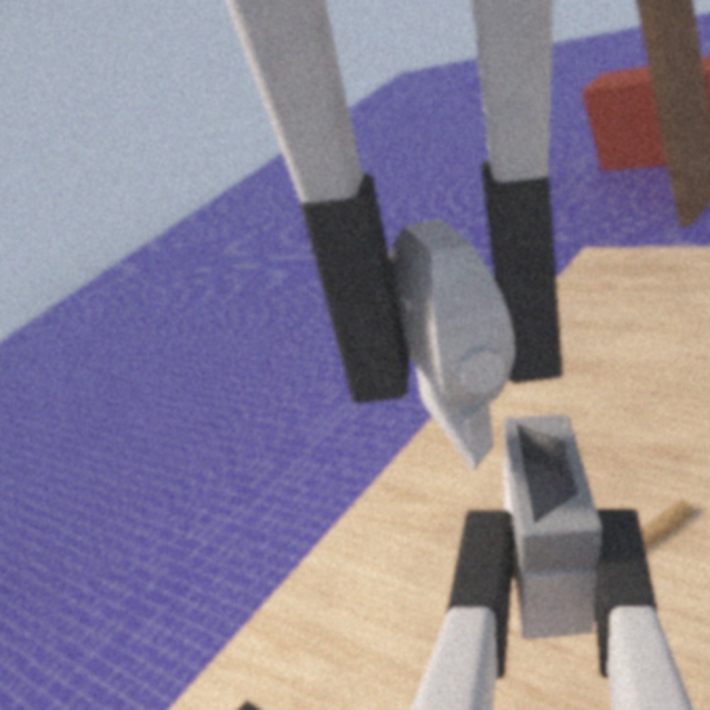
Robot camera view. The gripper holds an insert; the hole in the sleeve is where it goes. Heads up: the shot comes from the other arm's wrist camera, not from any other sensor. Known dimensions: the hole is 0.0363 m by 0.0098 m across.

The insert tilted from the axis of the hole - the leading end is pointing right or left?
Right
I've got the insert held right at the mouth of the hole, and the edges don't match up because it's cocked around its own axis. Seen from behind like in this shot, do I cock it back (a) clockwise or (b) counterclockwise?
a
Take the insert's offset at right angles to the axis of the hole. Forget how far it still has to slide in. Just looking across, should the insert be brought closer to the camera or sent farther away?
closer
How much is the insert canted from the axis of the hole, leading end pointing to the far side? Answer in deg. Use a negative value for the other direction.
2
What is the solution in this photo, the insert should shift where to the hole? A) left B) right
B
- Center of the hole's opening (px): [547, 467]
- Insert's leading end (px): [462, 431]
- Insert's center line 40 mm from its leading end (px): [436, 235]
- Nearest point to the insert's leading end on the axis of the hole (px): [548, 436]
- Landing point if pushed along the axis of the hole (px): [464, 462]
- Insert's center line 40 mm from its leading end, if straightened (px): [448, 232]
